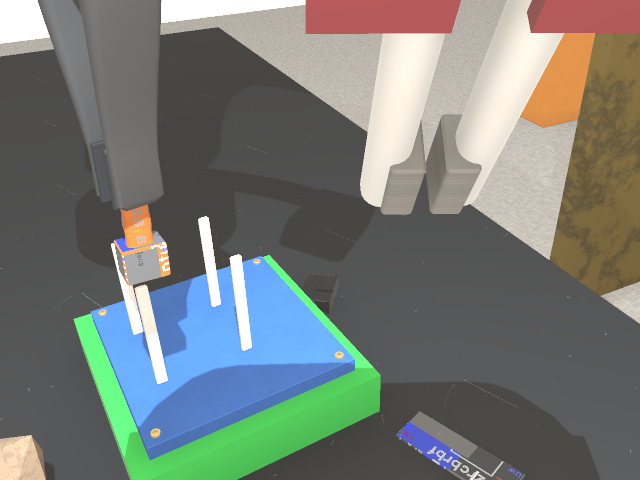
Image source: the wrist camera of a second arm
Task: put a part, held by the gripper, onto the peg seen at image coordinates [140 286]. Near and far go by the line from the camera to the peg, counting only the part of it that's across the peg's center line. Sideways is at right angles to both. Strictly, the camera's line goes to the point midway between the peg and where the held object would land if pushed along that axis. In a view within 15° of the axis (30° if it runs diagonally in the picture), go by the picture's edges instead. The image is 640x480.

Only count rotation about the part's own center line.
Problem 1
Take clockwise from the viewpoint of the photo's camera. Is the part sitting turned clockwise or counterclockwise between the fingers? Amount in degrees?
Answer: clockwise, 14.0°
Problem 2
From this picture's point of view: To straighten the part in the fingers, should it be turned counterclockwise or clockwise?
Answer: counterclockwise
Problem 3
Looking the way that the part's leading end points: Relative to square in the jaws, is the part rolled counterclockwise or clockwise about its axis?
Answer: clockwise
